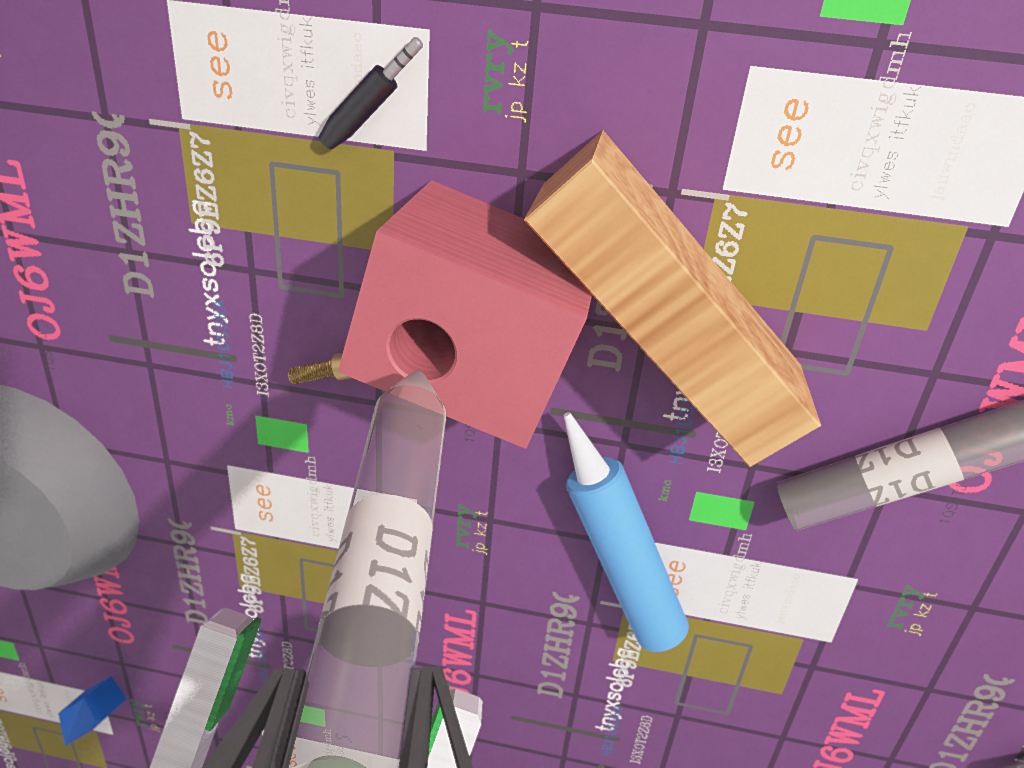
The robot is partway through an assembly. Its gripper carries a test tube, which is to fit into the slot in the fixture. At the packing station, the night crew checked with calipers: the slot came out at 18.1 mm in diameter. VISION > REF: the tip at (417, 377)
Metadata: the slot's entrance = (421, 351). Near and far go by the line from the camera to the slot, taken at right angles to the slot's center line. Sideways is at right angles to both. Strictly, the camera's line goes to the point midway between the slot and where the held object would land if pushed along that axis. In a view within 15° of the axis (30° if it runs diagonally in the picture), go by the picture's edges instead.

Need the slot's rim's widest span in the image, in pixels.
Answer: 68 px
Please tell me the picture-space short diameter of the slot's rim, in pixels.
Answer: 57 px
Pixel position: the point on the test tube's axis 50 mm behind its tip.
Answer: (390, 518)
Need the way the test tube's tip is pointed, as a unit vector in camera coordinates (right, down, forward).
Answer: [0.00, -0.58, 0.82]
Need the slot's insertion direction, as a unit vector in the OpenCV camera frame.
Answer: [0.17, -0.48, 0.86]
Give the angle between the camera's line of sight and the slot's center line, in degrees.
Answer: 32°
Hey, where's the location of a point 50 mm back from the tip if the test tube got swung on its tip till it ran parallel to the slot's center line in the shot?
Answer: (346, 496)
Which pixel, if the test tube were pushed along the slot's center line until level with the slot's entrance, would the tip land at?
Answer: (427, 360)
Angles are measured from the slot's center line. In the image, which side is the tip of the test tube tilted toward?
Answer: Left
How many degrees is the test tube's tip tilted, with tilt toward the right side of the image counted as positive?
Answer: -11°
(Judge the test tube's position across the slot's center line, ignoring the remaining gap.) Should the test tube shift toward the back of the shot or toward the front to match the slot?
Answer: Toward the front
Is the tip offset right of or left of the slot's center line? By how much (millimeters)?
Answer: Right, 2.7 mm
